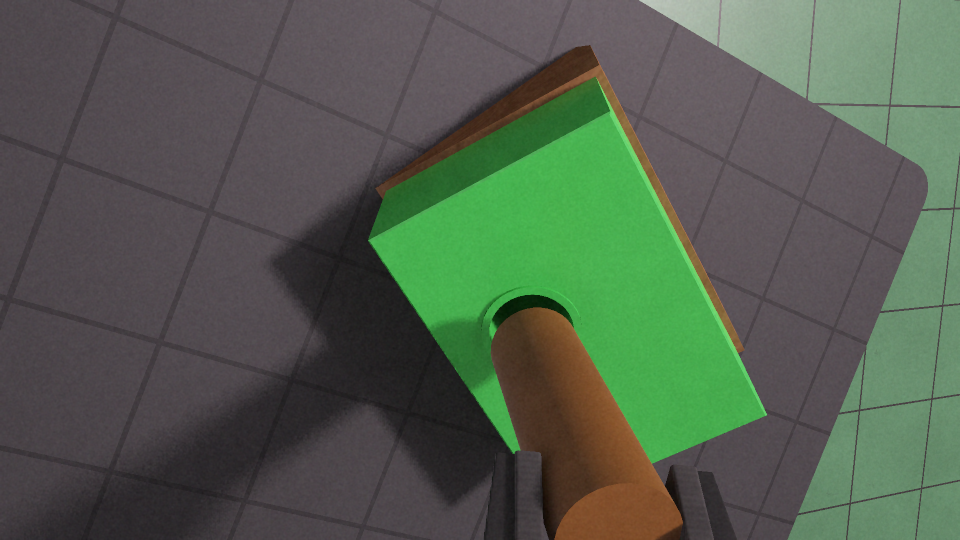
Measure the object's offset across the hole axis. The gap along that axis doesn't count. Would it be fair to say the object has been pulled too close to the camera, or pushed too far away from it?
pulled

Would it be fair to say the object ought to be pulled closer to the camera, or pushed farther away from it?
pushed

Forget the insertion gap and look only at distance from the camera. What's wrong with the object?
Too close to the camera.

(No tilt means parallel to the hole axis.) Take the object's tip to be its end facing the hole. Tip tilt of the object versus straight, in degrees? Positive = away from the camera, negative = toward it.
+5.5°

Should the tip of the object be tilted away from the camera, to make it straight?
No

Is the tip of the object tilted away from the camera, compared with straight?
Yes

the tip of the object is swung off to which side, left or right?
left

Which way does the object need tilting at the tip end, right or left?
Right
